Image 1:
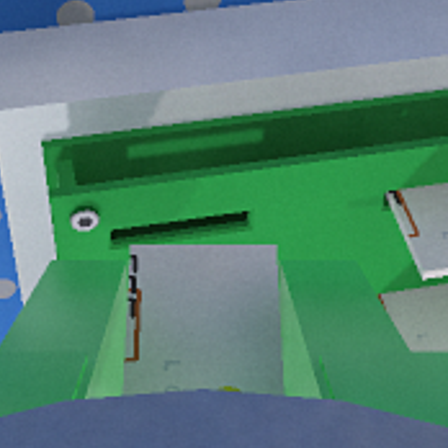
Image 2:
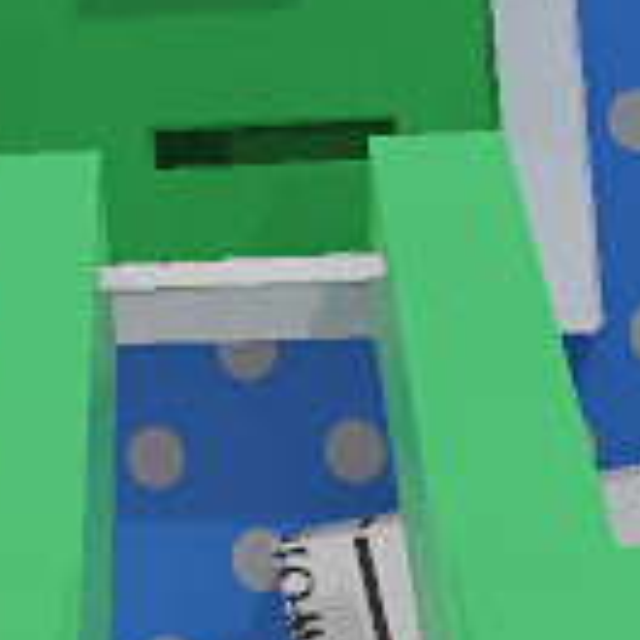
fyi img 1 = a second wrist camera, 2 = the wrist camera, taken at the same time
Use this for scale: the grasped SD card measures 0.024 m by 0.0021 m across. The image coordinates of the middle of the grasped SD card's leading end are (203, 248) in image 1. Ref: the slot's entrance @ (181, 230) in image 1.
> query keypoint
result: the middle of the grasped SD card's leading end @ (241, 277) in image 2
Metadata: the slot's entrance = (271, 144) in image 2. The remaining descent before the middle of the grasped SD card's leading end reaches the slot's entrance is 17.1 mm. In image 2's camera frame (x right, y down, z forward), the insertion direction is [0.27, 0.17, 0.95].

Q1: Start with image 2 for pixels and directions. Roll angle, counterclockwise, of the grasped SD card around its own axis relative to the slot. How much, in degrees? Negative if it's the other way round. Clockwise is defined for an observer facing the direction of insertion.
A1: +1
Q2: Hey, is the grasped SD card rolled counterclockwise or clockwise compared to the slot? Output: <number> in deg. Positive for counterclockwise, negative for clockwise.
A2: +1
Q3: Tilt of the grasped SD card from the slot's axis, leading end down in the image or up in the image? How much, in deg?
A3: 3° down
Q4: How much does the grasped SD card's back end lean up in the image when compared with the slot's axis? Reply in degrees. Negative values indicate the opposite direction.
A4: +3
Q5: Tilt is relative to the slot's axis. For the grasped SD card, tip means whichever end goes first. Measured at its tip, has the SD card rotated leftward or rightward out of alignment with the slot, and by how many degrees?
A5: Leftward, 11°
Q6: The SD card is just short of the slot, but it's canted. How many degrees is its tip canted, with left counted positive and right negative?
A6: +11°
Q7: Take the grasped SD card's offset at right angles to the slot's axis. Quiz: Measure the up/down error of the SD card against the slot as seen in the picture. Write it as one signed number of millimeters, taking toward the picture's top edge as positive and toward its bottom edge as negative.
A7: -13.2 mm
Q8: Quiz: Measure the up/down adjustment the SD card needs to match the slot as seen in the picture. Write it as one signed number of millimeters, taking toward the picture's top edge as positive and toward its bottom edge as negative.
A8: +13.2 mm
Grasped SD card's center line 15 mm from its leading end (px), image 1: (203, 320)
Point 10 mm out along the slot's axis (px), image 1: (191, 270)
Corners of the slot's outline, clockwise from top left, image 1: (110, 232), (250, 212), (249, 228), (112, 247)
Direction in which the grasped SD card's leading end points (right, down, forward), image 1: [0.00, -0.77, 0.63]
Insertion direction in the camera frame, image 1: [-0.20, -0.74, 0.65]
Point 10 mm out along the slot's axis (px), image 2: (253, 141)
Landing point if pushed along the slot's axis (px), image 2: (273, 272)
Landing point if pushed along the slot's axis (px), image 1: (184, 177)
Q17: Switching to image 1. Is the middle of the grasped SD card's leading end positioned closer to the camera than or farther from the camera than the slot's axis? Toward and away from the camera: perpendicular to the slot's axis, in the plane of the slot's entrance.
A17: Closer
